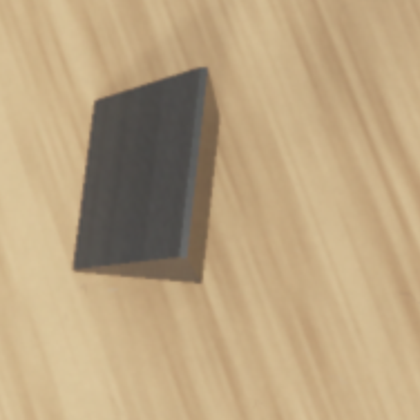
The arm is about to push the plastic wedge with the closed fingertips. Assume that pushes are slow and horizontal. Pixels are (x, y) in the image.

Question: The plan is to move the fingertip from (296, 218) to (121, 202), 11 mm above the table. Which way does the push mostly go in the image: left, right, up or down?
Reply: left

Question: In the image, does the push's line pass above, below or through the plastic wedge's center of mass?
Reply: Below it

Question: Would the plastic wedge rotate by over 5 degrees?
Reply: Yes.
